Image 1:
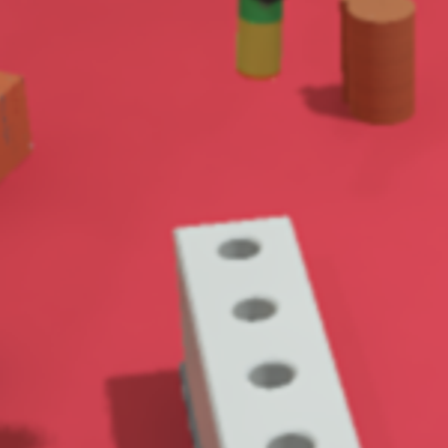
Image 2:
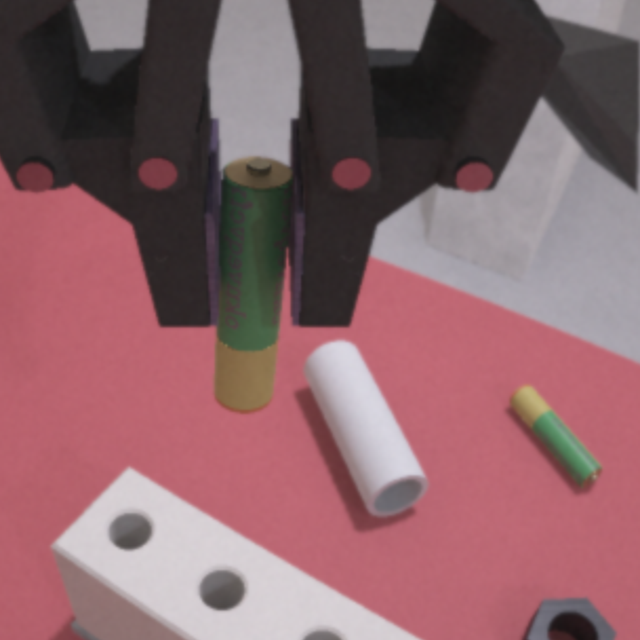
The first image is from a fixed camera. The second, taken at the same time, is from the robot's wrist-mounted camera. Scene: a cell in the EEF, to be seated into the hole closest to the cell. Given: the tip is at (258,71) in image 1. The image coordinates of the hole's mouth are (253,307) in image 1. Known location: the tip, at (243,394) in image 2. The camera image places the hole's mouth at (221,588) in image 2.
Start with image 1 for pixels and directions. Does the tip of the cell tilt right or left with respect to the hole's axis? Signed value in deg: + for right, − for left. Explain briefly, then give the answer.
Tip at (258,71)
10 mm back along its center line: (259,32)
If it were straight, that would be at (256,32)
The difference has a component of 3.5 px right
At about 4.37 px/mm, that's 3.5 / 4.37 = 0.8 mm
Its rear end leans asin(0.8 / 10) = 5° that way, so its tip points left
=> -5

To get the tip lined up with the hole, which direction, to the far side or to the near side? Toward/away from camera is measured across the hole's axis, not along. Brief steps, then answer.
Image 1: tip at (258,71), hole at (253,307)
Image 2: tip at (243,394), hole at (221,588)
Let g be the gap along the axis, d the offset away from image 1's camera, and s the offset to the right in image 1
s ≈ 4.1 mm
In image 1 it looks 55.0 mm out along the axis: 0.83 g + 0.56 d = 55.0
In image 2 it looks 4.3 mm across the axis (right is positive): -0.73 d + 0.68 s = 4.3
Solving: g = 67.7 mm, d = -2.1 mm
=> Far side

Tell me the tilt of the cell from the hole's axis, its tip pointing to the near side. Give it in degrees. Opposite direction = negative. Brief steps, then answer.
If it were straight, the cell would be seen about 62° from end-on
It's seen about 64° from end-on
Its rear end leans 64 - 62 = 2° to the far side, so its tip points to the near side
=> 2
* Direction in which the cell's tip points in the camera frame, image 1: [-0.11, 0.84, 0.53]
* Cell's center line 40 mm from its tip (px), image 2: (256,195)
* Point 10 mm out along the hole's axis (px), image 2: (221,567)
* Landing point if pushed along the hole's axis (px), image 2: (239,582)
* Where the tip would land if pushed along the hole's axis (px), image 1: (270,310)
